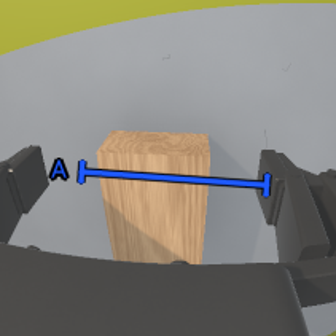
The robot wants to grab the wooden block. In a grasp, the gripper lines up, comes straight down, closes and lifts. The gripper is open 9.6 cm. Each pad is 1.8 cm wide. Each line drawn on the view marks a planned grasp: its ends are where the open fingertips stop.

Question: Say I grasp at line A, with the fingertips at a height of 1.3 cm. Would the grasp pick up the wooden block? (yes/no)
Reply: yes
